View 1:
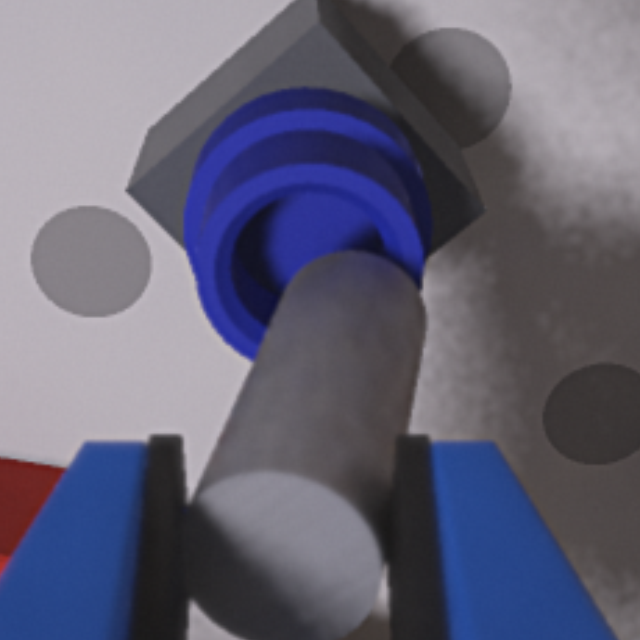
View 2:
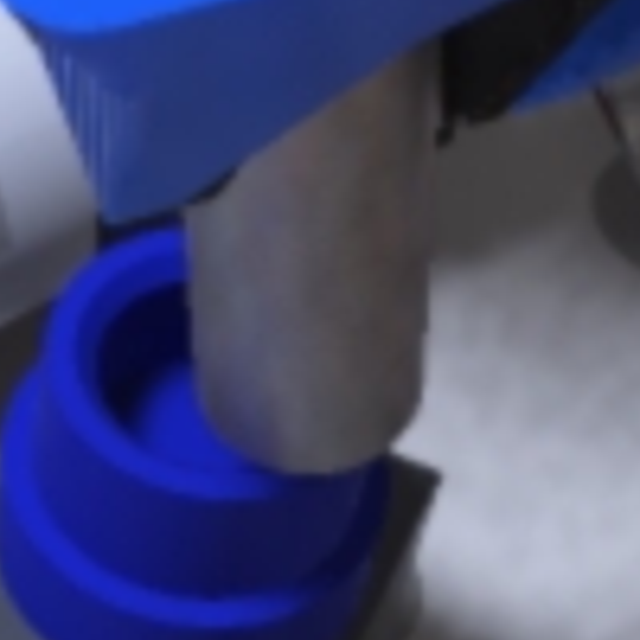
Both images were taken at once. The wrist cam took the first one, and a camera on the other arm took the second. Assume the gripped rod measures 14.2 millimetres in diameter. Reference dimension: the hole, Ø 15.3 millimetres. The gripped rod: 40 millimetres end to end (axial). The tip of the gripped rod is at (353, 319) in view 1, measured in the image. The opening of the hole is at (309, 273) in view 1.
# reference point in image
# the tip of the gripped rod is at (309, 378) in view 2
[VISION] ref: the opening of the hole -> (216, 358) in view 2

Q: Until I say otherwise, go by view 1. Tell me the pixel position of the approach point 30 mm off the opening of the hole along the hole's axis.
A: (315, 428)
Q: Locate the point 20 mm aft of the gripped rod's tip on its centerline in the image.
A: (321, 420)
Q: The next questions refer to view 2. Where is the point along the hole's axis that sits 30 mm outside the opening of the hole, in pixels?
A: (285, 39)
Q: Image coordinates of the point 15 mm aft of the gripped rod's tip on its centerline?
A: (307, 241)
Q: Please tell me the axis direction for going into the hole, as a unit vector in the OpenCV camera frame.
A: [0.03, 0.61, 0.79]
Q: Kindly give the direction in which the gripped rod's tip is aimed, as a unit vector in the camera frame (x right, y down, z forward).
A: [0.19, 0.56, 0.81]
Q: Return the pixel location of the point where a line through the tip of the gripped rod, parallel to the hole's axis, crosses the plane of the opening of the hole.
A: (305, 391)
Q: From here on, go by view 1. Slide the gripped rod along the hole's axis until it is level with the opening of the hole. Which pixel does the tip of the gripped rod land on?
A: (352, 313)
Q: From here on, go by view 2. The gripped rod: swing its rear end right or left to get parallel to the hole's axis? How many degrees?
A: 8.1 degrees right
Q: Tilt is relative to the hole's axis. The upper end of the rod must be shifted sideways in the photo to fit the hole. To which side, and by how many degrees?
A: Right, 8.1°
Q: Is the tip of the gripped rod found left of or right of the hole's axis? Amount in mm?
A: 6 mm right
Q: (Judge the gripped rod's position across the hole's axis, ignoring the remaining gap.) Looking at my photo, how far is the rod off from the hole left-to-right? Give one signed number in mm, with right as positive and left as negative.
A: +6 mm
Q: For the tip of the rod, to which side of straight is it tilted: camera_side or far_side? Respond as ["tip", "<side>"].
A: ["tip", "far_side"]
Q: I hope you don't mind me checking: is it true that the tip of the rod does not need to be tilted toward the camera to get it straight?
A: No
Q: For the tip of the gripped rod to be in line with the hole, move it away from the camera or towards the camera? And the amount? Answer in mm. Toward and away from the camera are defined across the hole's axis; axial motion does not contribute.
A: 1 mm away
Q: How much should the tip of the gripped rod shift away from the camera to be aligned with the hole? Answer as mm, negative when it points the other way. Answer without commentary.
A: 1
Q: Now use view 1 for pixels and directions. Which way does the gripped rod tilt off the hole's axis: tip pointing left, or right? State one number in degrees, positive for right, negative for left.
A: 10.0
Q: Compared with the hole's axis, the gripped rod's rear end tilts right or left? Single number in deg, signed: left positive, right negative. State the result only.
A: 10.0
